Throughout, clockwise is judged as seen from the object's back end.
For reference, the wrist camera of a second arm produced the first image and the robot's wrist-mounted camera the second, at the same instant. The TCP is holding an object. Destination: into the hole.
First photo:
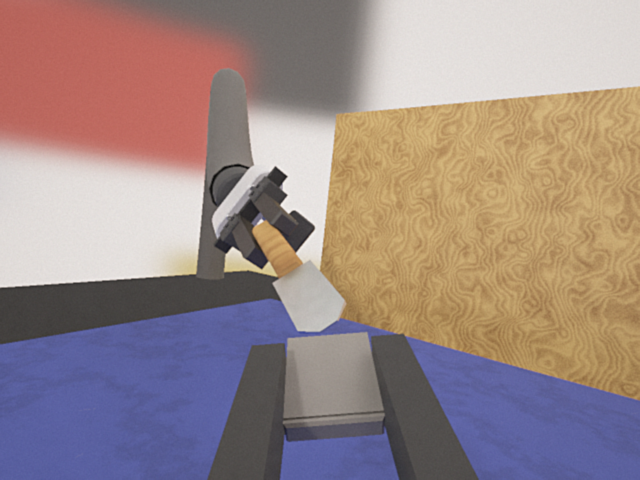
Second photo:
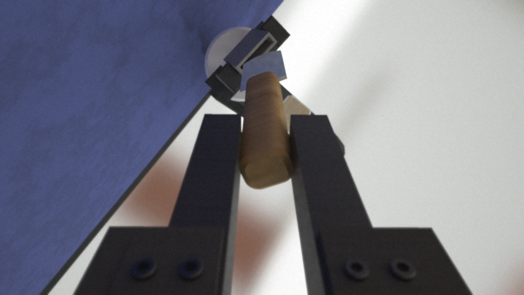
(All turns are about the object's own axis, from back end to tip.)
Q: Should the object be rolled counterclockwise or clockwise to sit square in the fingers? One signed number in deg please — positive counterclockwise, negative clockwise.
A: -22
